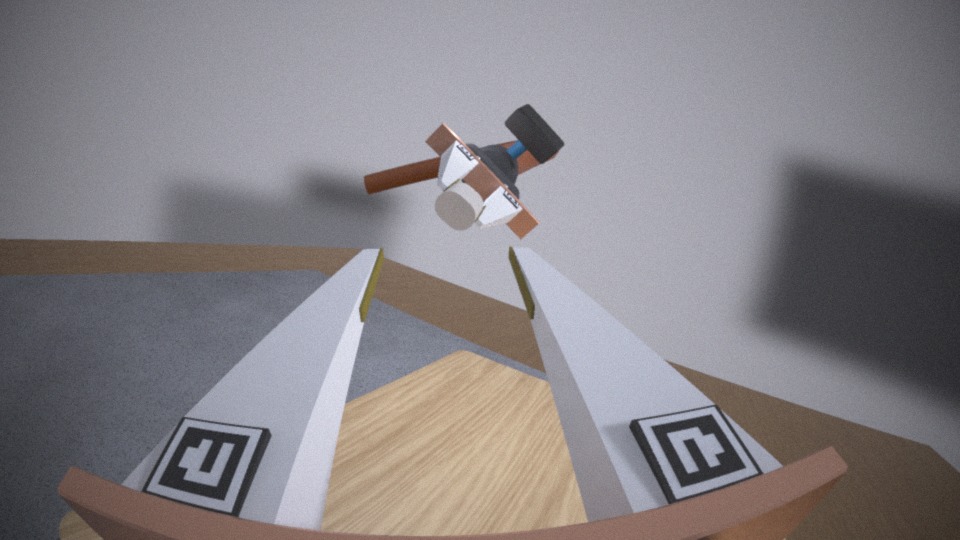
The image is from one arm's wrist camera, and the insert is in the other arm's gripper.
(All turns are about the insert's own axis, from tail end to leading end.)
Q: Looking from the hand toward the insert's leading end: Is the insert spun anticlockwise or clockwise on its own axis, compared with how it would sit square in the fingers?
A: Clockwise
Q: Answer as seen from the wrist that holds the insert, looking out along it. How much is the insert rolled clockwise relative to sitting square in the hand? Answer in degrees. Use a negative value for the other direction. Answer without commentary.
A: 4
